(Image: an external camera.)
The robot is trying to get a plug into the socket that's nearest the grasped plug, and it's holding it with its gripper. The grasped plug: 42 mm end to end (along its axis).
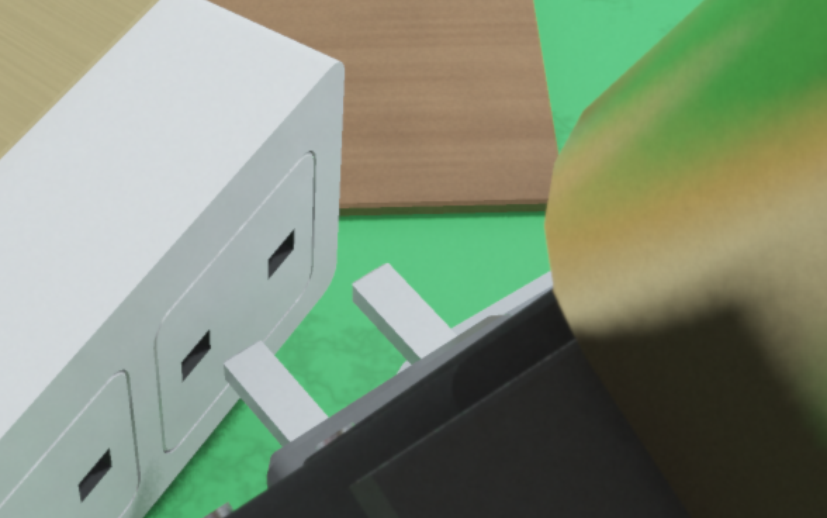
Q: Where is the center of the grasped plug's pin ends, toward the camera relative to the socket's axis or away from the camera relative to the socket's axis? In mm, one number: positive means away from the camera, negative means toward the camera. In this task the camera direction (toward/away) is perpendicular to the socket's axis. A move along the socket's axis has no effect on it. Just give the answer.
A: -3.5
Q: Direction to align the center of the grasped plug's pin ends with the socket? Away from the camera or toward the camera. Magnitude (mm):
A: Away, 3.5 mm
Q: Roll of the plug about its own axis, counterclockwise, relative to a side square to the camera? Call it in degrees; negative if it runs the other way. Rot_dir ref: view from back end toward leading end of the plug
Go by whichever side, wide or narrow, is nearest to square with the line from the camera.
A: -22
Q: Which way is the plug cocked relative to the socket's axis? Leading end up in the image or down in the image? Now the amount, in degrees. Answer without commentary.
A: Up, 18°
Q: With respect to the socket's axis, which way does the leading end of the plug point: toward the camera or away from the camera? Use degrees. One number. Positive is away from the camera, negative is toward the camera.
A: 11
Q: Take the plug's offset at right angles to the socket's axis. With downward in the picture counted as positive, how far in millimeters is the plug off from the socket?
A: -2.4 mm
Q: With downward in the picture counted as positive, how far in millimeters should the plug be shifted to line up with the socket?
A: +2.4 mm
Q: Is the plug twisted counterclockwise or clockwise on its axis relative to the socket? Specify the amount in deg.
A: Counterclockwise, 3°
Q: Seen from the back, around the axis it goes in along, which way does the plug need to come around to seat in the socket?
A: Clockwise
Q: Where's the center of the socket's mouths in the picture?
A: (239, 303)
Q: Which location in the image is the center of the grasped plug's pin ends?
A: (305, 318)
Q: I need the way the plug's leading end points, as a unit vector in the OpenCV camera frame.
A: [-0.58, -0.67, 0.46]
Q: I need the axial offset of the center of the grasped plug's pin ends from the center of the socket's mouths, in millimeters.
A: 11.0 mm
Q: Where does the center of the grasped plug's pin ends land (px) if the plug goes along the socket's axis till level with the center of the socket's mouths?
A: (239, 284)
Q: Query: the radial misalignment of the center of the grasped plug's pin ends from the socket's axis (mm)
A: 4.3 mm
